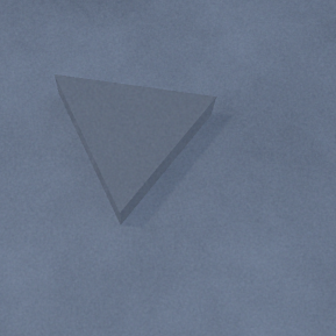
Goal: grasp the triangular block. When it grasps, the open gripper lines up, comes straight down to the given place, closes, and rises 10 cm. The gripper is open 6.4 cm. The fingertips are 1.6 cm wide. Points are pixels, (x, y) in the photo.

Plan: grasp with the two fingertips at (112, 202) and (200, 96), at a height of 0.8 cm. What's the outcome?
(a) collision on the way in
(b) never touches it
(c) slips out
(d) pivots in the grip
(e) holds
a
